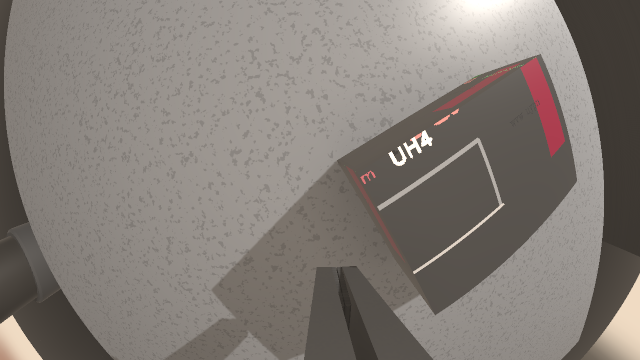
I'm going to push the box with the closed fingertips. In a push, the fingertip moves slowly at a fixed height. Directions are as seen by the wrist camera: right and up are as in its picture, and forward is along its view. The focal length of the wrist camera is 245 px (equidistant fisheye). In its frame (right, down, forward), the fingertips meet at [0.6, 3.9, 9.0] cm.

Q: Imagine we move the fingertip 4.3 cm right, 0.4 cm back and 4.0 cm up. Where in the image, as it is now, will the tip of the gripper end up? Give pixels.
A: [446, 176]

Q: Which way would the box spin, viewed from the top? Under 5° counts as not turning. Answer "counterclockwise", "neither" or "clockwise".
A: clockwise

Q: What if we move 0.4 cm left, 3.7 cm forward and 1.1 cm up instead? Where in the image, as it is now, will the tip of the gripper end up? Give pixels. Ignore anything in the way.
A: [323, 233]

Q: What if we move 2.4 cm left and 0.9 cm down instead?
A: [275, 298]
